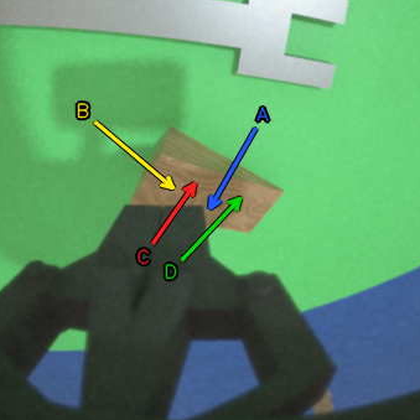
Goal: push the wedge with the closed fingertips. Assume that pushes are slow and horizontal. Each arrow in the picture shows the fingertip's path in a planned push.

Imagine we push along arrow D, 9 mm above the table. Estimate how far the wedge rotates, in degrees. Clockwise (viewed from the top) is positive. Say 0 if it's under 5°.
-32
